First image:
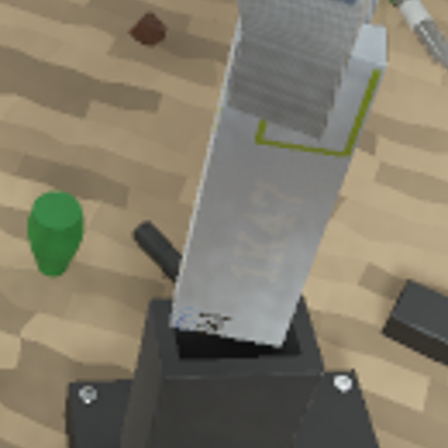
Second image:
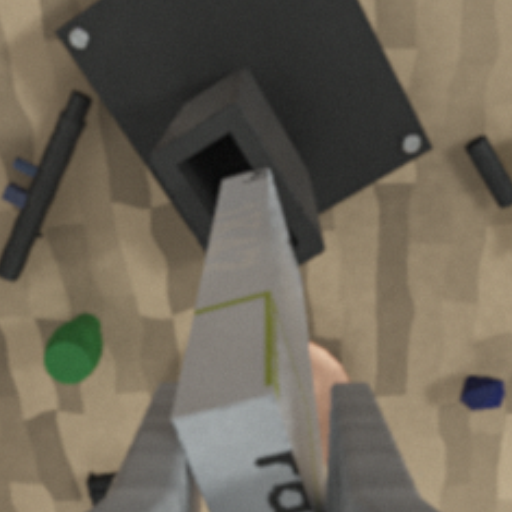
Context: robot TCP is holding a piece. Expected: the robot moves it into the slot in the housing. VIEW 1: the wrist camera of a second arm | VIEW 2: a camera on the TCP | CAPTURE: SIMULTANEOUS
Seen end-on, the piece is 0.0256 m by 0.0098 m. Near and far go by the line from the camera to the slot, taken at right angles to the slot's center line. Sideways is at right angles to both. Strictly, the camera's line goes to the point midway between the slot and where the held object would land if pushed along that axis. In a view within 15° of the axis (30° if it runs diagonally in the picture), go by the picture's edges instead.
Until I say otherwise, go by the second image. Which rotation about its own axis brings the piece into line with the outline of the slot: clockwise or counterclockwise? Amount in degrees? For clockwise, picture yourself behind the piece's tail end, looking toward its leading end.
Counterclockwise, 15 degrees
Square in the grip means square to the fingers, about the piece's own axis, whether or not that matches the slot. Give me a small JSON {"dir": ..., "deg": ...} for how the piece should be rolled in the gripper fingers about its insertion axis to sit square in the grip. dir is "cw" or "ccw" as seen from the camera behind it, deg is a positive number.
{"dir": "cw", "deg": 16}
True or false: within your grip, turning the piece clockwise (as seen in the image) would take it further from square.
False
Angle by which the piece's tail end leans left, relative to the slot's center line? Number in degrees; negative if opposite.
0
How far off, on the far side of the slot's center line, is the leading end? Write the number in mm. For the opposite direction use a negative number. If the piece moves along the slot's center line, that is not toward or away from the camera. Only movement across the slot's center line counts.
+2.0
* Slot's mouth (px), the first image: [235, 333]
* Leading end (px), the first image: [226, 320]
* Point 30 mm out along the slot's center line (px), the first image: [258, 260]
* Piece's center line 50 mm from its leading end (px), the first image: [268, 181]
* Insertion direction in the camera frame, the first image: [0.00, 0.66, 0.75]
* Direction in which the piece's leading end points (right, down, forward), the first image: [0.00, 0.66, 0.75]
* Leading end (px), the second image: [263, 231]
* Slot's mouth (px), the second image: [239, 205]
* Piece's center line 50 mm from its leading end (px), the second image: [262, 335]
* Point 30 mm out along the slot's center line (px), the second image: [234, 250]
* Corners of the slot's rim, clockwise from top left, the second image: [176, 165], [229, 131], [300, 244], [248, 273]
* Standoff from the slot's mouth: 11.3 mm
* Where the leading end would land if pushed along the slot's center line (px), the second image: [263, 215]
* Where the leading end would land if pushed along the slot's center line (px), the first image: [218, 346]
